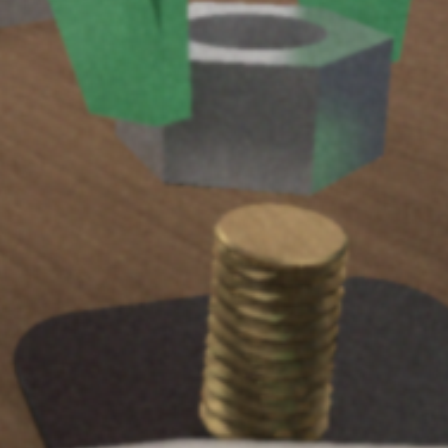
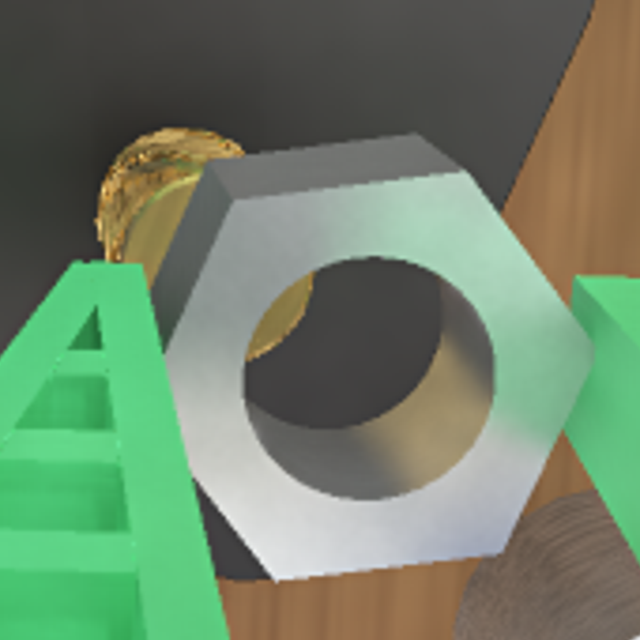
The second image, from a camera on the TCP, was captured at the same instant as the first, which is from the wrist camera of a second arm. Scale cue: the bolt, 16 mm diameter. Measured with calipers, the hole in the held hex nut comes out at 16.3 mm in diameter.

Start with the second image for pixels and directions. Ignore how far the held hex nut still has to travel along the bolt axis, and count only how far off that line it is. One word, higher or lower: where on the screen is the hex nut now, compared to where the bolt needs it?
lower
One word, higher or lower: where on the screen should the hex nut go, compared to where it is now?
higher
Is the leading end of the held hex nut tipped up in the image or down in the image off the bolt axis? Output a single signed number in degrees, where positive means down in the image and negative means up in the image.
-2.6
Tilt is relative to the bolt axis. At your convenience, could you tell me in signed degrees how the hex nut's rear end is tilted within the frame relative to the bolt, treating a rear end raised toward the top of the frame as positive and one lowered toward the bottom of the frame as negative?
-2.6°
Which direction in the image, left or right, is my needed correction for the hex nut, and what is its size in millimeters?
Left, 6.6 mm
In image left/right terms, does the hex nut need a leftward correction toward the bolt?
Yes
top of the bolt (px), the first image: (281, 230)
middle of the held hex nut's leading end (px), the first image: (245, 147)
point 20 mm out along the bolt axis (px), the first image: (298, 71)
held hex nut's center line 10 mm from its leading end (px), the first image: (248, 62)
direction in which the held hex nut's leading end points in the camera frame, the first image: [0.02, 0.95, 0.30]
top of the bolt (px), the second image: (216, 270)
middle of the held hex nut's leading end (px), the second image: (329, 320)
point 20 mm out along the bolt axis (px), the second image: (252, 332)
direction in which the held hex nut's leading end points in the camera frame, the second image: [0.00, -0.15, 0.99]
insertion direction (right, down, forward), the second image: [0.01, -0.11, 0.99]
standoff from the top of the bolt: 11.9 mm
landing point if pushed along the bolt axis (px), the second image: (301, 284)
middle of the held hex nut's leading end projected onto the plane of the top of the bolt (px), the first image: (236, 242)
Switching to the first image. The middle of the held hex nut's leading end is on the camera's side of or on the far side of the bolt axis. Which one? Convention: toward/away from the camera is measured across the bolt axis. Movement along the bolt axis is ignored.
camera's side
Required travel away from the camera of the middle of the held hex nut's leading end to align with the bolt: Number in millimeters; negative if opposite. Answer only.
4.5
